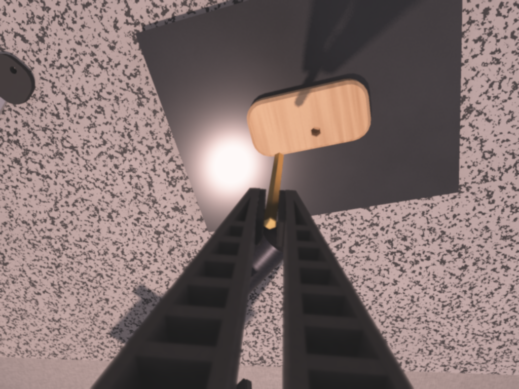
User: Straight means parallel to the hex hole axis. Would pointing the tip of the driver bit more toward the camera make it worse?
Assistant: Yes
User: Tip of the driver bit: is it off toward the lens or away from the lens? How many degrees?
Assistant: Toward the lens, 4°
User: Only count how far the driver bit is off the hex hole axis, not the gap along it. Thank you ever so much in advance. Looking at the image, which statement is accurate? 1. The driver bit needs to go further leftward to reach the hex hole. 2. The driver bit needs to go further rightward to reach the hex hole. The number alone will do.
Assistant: 2
